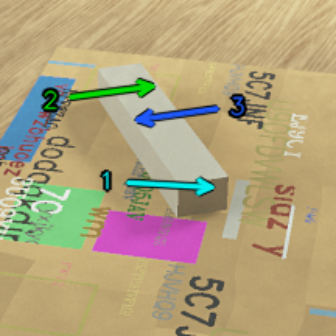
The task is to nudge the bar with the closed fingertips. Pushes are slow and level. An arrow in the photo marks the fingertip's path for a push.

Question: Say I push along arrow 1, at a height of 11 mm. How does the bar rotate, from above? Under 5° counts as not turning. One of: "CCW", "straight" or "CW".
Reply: CCW
